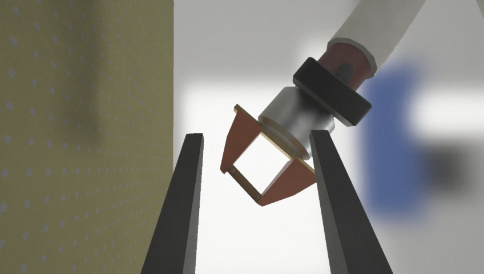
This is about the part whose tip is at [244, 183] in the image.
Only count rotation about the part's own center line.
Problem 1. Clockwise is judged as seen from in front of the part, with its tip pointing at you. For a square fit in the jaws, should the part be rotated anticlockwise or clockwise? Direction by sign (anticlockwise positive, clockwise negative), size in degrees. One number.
6
